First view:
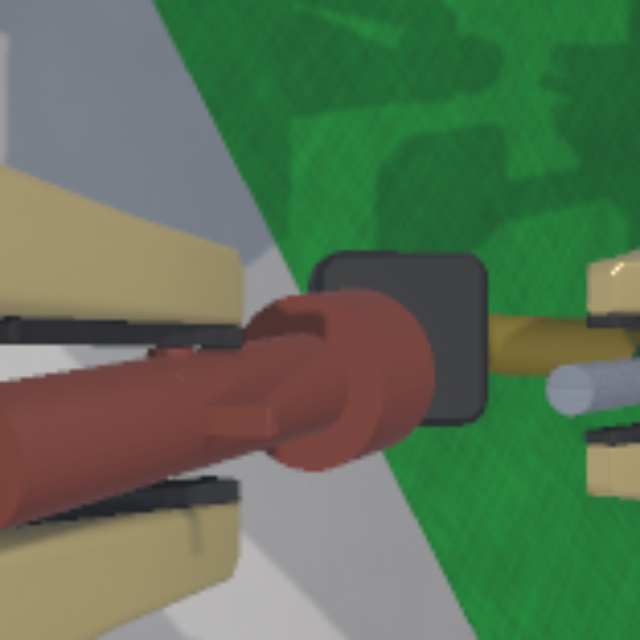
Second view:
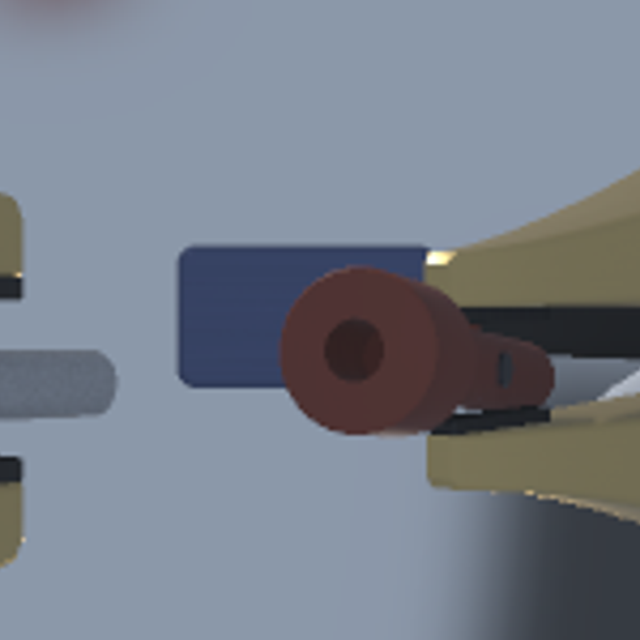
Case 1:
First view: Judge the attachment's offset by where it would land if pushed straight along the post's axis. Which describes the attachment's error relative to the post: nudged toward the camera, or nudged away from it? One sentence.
It's nudged away from the camera.
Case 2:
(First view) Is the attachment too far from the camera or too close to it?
Too far from the camera, by 10 mm.
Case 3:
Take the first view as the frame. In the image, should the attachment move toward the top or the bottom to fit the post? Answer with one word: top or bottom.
bottom
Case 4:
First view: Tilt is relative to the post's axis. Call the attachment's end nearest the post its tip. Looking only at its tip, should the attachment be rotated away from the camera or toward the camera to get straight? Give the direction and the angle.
Toward the camera, 7°
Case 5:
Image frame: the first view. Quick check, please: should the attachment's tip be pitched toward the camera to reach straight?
Yes
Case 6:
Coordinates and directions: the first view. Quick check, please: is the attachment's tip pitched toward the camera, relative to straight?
No
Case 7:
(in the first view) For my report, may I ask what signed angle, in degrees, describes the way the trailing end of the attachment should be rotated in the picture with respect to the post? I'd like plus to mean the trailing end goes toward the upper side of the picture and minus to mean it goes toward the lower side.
+4°
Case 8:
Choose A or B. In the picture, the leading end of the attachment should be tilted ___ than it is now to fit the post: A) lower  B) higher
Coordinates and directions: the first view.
A
